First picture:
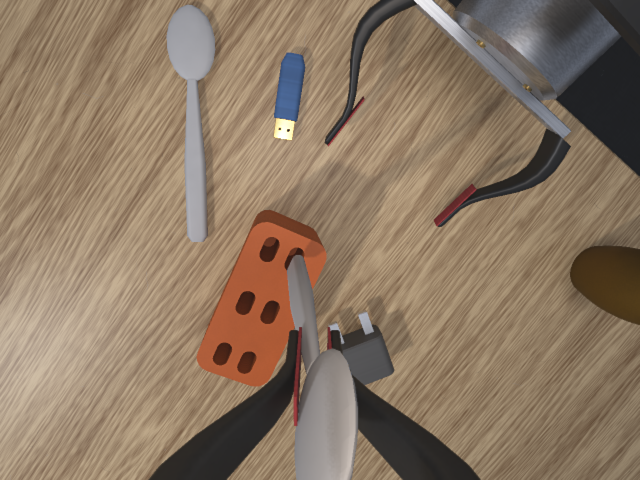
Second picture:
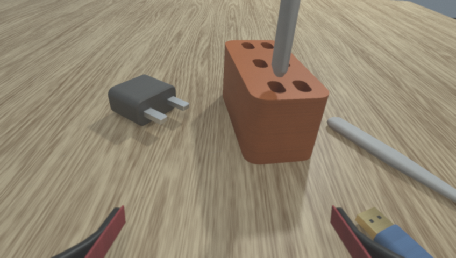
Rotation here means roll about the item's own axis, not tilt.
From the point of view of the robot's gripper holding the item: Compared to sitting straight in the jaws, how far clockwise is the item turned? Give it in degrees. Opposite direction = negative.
+25
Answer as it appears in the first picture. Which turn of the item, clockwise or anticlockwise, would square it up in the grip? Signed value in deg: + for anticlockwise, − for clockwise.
+25
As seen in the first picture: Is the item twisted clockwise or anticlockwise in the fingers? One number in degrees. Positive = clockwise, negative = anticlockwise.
+25
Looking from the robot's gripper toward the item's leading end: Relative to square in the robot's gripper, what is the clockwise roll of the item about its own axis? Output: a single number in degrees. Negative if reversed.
+25
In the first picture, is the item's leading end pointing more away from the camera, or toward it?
away
